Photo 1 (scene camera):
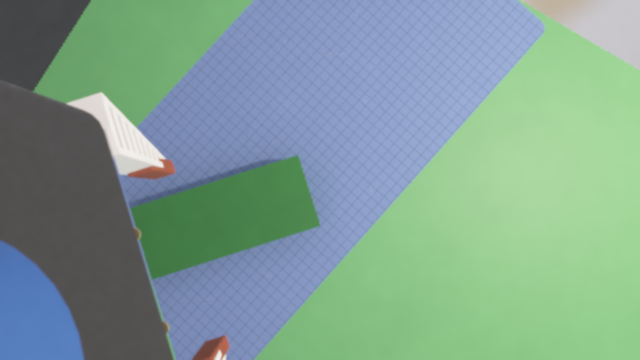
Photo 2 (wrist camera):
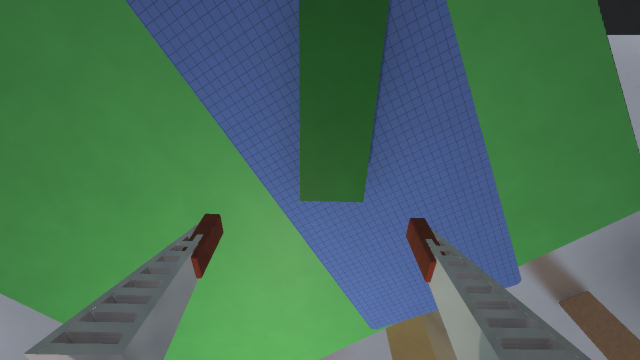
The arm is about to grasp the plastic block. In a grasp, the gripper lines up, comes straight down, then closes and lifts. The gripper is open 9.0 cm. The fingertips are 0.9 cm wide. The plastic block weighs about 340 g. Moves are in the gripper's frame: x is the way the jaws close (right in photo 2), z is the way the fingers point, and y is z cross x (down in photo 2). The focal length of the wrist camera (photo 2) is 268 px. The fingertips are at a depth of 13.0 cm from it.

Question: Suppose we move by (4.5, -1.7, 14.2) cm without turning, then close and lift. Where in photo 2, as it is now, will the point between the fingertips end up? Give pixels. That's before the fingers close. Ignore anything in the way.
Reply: (365, 115)

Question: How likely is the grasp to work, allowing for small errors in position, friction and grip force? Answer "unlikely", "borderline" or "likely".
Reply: unlikely

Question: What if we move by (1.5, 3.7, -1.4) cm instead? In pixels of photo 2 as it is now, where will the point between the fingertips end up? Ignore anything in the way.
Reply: (343, 301)

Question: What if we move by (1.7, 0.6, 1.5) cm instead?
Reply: (346, 216)

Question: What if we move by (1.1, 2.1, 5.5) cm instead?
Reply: (331, 200)

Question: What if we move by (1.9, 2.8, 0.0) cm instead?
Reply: (349, 268)
